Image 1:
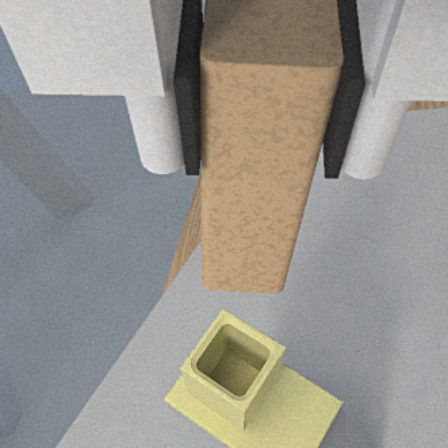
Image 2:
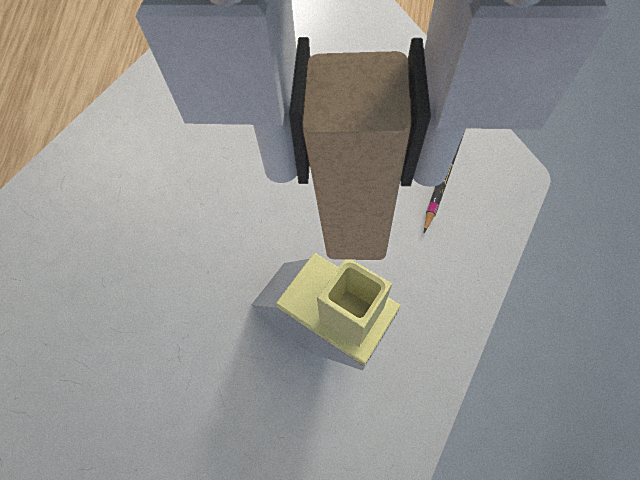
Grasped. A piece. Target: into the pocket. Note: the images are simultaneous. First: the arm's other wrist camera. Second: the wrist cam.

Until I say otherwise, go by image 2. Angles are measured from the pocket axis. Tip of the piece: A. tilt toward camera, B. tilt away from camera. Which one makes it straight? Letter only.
A

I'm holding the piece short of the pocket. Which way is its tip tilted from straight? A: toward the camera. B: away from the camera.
B

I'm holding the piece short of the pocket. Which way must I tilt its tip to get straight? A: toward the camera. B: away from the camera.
A

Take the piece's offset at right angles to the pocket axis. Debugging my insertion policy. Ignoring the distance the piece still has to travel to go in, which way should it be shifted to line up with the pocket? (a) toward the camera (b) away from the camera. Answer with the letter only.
b

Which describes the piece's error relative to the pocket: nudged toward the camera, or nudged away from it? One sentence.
It's nudged toward the camera.

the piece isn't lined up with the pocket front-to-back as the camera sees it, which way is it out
forward, toward the camera

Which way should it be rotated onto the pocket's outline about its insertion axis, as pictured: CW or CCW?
CW

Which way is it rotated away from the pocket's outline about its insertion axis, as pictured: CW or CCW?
CCW

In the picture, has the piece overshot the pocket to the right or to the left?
It has overshot to the left.

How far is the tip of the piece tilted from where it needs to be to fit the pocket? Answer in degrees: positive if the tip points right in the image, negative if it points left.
+2°

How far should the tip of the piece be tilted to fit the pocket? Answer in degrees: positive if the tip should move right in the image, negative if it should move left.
-2°

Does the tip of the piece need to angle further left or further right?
Further left
